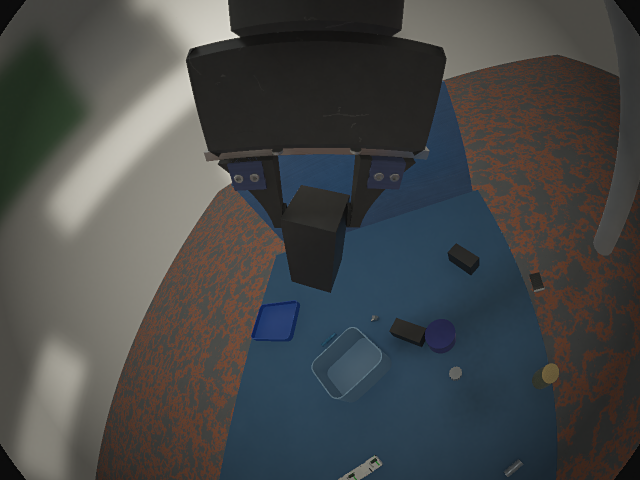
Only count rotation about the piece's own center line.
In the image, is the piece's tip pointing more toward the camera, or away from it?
away
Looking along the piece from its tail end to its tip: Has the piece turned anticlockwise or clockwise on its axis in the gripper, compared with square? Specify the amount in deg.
clockwise, 19°
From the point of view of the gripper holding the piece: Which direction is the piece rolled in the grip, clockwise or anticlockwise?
clockwise
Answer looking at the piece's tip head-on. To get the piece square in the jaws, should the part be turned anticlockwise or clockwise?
clockwise
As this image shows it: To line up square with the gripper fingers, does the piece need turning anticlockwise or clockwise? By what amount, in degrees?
anticlockwise, 19°
